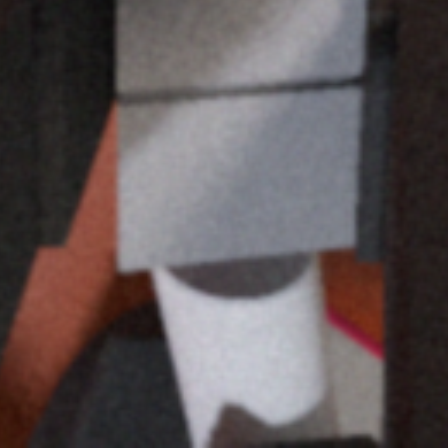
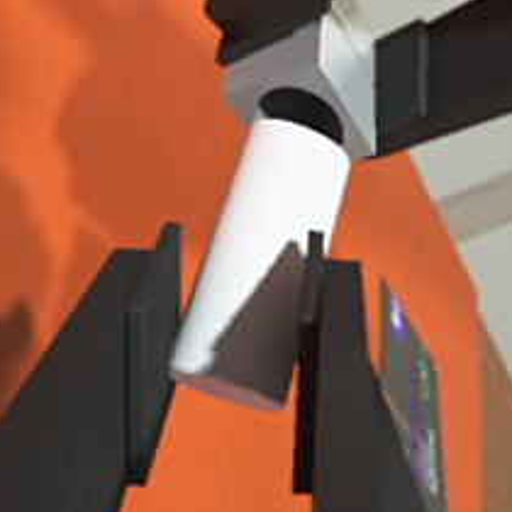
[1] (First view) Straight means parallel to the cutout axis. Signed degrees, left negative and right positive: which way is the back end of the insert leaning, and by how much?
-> +7°
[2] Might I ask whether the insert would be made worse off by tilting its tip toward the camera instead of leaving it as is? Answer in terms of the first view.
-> Yes
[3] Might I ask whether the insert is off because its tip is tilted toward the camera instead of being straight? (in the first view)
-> Yes
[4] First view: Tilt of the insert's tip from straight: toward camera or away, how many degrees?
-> Toward, 18°
